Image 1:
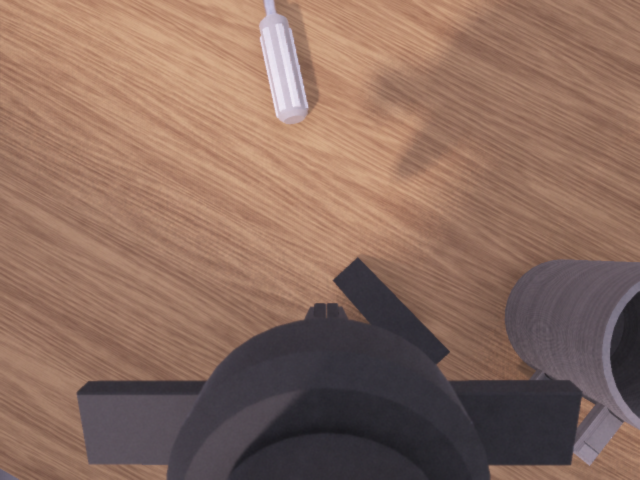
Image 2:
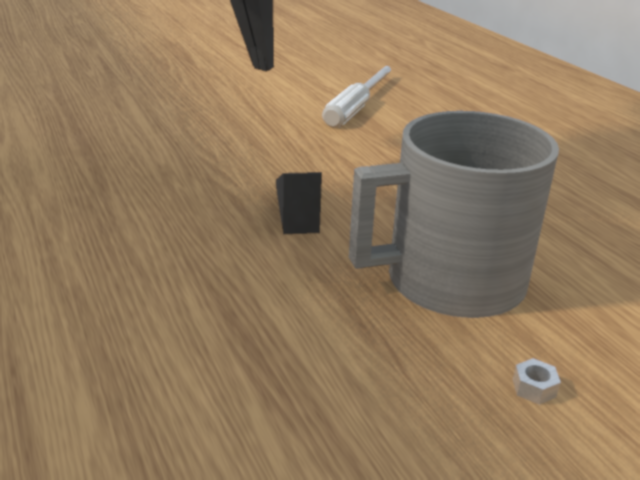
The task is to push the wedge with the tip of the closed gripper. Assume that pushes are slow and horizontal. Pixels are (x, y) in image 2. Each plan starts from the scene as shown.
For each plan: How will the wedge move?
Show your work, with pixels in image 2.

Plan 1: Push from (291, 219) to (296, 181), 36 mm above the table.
Center of mass: (298, 195)
The line of the push goes through the center of mass.
That leaves almost no lever to turn it.
Answer: It slides along with almost no turn.

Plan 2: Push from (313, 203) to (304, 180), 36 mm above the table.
Center of mass: (298, 195)
The line of the push goes through the center of mass.
That leaves almost no lever to turn it.
Answer: It slides along with almost no turn.

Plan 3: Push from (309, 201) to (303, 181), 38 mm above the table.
Center of mass: (298, 195)
The line of the push goes through the center of mass.
That leaves almost no lever to turn it.
Answer: It slides along with almost no turn.

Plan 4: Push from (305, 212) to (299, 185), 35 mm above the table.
Center of mass: (298, 195)
Looking along the push, its line passes 1 mm left of the center of mass.
That leaves almost no lever to turn it.
Answer: It slides along with almost no turn.

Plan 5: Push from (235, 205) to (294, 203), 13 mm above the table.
Center of mass: (298, 195)
Looking along the push, its line passes 8 mm right of the center of mass.
Pushing on the right turns it counterclockwise.
Answer: It slides, and turns counterclockwise by about 20° (seen from above).

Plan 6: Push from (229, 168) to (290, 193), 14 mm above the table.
Center of mass: (298, 195)
The line of the push goes through the center of mass.
The fingertip meets that side 46° from head-on, so it slides along it, and the force ends up left of the center of mass.
That turns it clockwise.
Answer: It slides, and turns clockwise by about 10° (seen from above).
